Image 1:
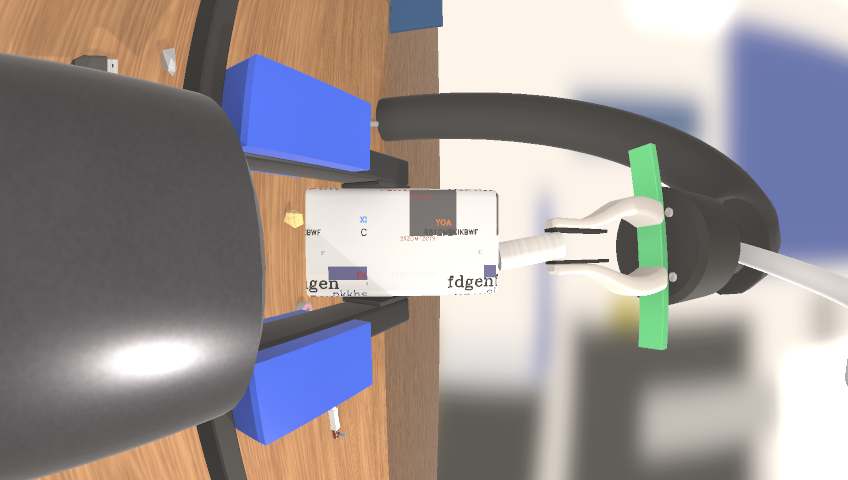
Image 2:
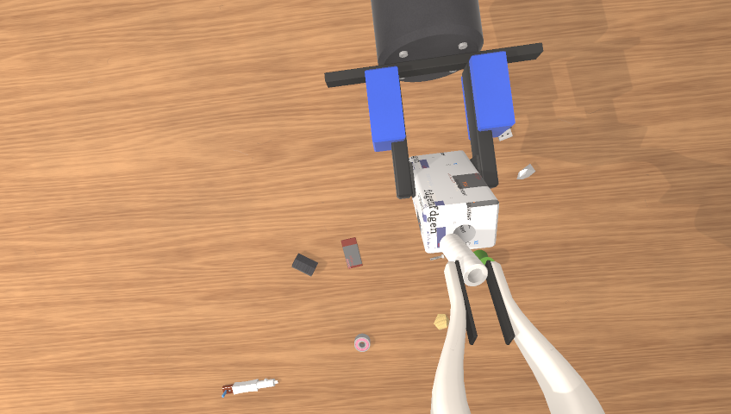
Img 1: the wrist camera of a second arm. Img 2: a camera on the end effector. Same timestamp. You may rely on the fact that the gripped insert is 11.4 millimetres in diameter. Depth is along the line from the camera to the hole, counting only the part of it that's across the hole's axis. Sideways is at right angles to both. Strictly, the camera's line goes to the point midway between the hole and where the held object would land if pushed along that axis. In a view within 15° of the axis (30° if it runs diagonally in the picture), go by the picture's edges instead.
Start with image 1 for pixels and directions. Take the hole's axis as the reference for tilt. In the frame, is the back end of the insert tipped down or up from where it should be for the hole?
up

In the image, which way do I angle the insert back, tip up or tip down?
Tip up

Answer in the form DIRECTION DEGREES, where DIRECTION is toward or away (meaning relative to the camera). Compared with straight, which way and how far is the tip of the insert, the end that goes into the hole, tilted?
away 7

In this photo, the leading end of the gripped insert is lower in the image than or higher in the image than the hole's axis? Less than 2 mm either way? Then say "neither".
Lower

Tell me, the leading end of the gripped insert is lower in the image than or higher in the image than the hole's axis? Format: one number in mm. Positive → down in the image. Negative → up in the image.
8
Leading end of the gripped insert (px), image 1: (497, 256)
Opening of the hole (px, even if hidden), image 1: (485, 236)
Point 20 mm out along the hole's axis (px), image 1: (530, 235)
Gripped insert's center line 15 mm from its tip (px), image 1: (532, 250)
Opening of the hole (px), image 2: (464, 233)
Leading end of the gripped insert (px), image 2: (450, 243)
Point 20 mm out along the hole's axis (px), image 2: (475, 259)
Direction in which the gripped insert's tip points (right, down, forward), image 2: [-0.15, -0.39, 0.91]
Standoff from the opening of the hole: 6 mm
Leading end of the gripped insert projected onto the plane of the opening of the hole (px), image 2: (447, 236)
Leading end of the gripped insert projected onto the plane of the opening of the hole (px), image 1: (484, 257)

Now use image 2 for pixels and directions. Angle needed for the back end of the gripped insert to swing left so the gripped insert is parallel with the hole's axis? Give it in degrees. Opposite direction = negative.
11
